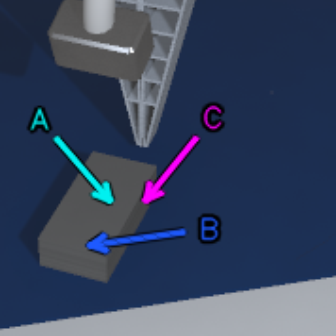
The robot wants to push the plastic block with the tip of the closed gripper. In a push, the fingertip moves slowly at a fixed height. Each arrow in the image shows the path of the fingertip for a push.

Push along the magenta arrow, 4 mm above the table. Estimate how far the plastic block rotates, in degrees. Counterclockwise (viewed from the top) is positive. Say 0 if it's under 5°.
-6
